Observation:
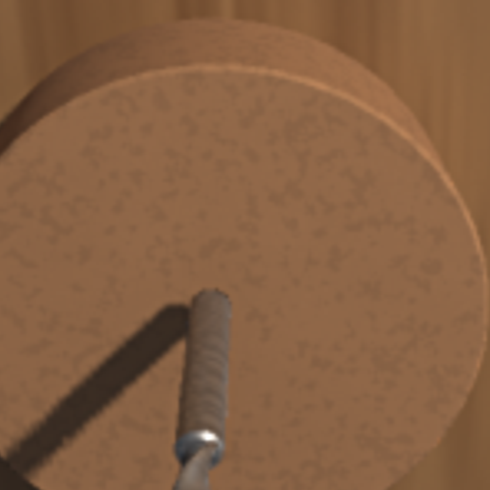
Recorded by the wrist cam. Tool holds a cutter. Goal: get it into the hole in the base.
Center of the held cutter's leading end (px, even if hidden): (210, 305)
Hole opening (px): (210, 307)
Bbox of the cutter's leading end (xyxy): [194, 291, 227, 320]
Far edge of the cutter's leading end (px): (211, 320)
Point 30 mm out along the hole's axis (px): (215, 416)
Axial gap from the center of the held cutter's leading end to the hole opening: 5.1 mm
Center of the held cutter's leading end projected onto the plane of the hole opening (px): (209, 289)
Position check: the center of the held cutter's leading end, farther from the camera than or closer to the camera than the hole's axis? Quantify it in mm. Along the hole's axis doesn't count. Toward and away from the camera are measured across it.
2.9 mm closer
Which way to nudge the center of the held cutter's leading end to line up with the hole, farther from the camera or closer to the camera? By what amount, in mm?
2.9 mm farther
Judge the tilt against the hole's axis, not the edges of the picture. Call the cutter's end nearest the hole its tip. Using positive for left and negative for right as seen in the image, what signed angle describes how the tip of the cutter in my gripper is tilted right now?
-3°
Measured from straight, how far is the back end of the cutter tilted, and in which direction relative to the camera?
2°, away from the camera
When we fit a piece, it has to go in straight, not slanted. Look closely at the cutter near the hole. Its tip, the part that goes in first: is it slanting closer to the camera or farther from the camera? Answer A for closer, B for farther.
A
